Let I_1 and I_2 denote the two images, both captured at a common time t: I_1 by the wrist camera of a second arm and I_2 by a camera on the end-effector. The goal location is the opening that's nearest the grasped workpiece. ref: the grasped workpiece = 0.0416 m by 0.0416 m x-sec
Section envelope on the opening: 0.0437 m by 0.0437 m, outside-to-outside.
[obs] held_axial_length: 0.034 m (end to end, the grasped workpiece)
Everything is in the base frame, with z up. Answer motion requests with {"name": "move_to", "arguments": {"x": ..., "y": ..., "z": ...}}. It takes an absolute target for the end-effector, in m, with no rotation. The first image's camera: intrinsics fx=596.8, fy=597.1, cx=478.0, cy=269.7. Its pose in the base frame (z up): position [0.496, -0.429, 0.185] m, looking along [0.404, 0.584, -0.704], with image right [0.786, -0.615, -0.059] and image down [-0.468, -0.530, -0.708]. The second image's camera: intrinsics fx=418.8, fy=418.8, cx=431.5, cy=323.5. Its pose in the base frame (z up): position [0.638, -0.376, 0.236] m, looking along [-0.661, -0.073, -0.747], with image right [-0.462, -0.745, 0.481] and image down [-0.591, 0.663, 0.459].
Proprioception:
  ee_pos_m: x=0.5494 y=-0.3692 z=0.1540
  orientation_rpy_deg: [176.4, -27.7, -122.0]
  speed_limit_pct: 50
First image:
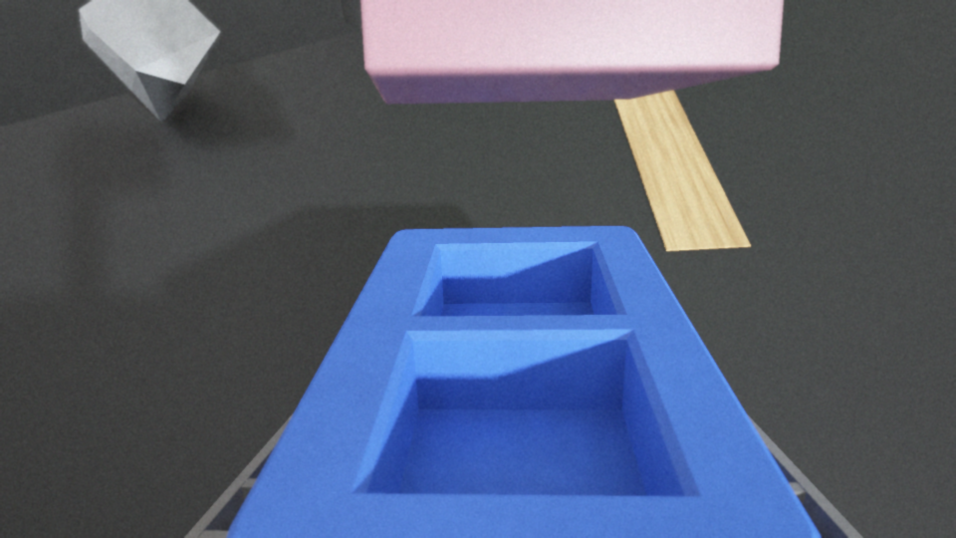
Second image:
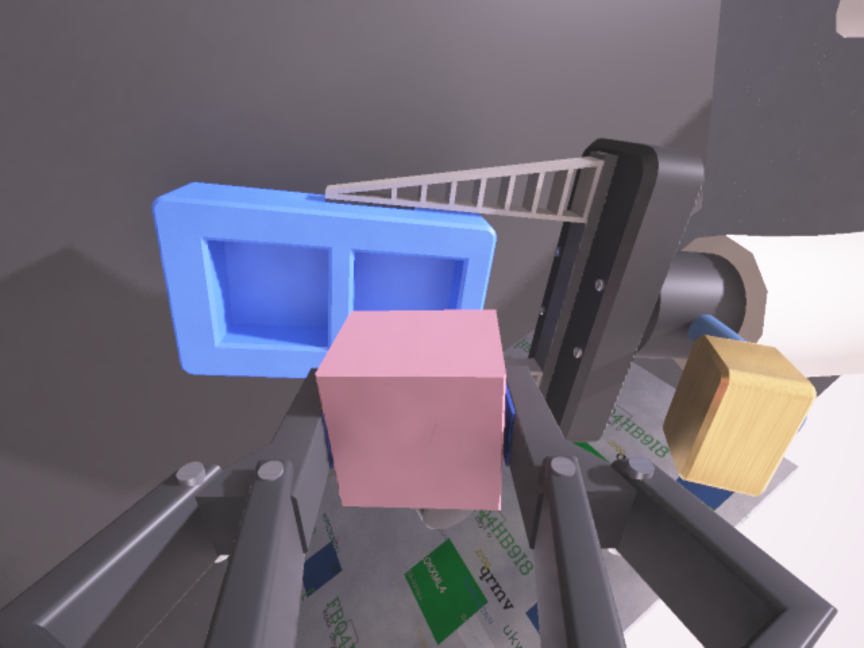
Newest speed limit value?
50%

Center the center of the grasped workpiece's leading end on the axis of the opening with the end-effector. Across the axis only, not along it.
{"name": "move_to", "arguments": {"x": 0.5495, "y": -0.3653, "z": 0.1527}}

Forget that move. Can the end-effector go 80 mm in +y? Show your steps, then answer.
Now at x=0.5494 y=-0.3692 z=0.1540
Move by x=0.0000 y=0.0800 z=0.0000
x: 0.5494 + 0.0000 = 0.5494
y: -0.3692 + 0.0800 = -0.2892
z: 0.1540 + 0.0000 = 0.1540
So: {"name": "move_to", "arguments": {"x": 0.5494, "y": -0.2892, "z": 0.1540}}
